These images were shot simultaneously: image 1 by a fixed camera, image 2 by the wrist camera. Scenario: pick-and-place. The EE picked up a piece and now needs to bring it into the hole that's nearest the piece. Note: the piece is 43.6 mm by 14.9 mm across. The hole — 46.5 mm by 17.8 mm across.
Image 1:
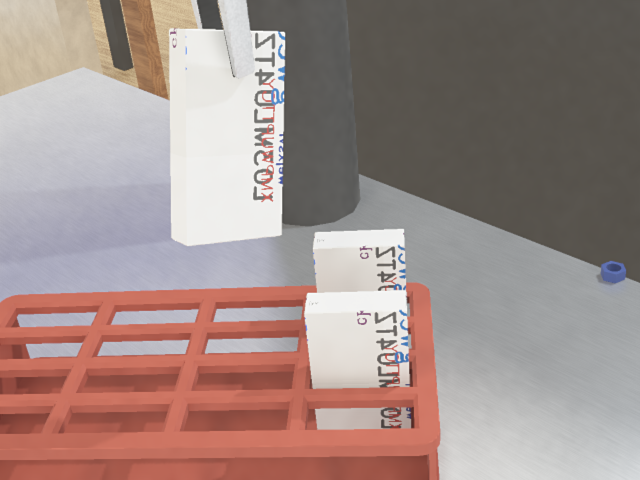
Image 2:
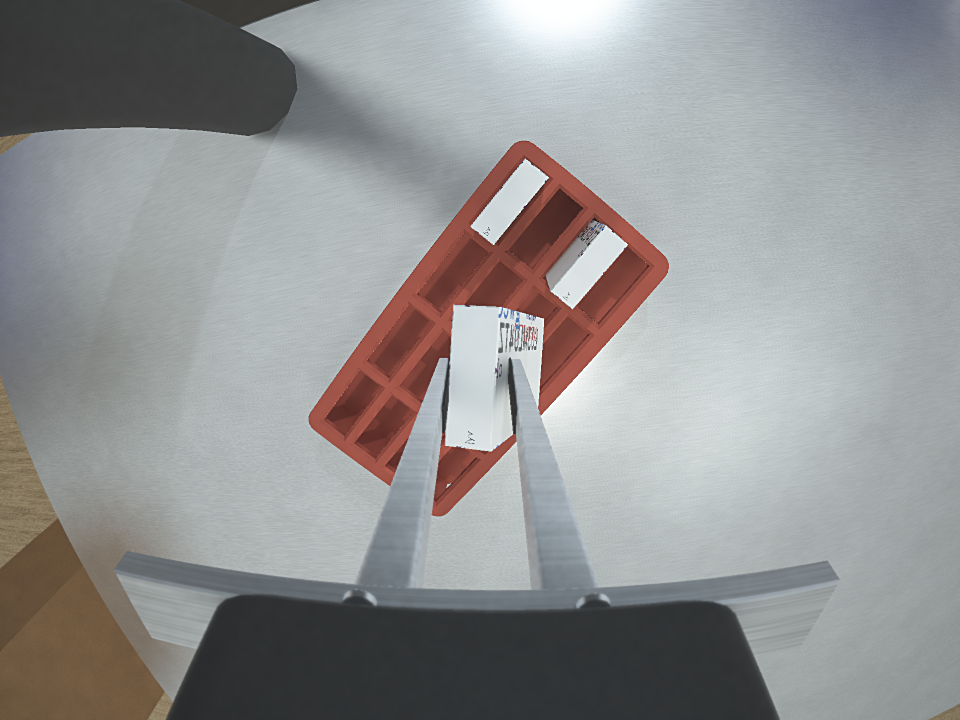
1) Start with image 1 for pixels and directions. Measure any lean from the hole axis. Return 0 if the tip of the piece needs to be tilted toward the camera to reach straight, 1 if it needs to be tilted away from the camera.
1
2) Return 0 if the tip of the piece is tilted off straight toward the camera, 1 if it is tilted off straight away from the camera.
0
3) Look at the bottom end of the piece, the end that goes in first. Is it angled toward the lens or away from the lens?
toward
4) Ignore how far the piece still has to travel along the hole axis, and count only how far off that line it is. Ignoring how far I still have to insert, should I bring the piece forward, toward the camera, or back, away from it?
I should bring it back.
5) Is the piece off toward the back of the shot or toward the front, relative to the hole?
Toward the front
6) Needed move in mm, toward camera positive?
-1 mm
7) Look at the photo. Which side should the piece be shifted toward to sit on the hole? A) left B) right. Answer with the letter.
A
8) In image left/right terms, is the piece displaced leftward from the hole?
No
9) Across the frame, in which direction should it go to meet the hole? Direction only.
left
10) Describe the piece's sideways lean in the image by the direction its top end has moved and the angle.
Right, 9.2°
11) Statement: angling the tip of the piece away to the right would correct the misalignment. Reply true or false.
true
